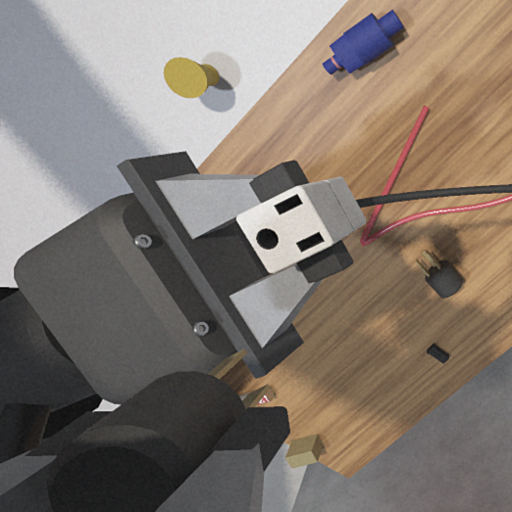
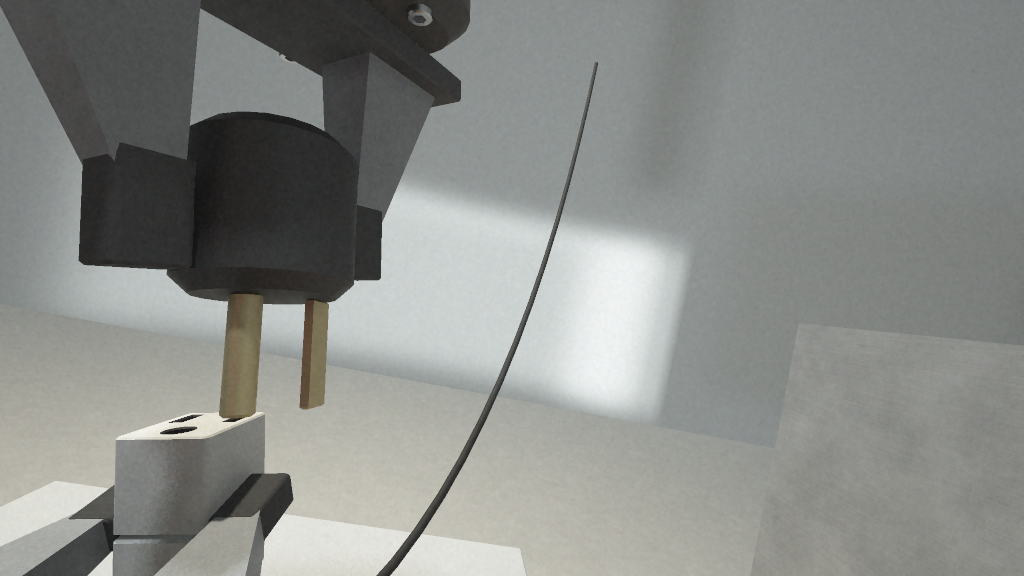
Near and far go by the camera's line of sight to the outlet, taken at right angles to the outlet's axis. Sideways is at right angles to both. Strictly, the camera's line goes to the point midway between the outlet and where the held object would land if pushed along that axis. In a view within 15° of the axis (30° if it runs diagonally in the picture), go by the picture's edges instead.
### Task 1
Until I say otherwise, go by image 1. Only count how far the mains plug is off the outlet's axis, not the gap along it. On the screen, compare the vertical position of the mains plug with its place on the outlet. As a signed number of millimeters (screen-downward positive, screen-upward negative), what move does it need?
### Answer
-27.5 mm
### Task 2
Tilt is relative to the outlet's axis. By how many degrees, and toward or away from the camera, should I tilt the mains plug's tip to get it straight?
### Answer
6 degrees, toward the camera.
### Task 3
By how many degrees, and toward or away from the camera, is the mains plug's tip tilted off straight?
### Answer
6 degrees, away from the camera.
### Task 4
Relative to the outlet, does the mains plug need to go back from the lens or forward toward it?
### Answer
Forward toward the lens, 36.8 mm.
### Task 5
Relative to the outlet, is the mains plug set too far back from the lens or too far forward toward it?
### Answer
Too far back from the lens, 36.8 mm.
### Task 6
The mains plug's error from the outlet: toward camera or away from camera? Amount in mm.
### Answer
Away from camera, 36.8 mm.
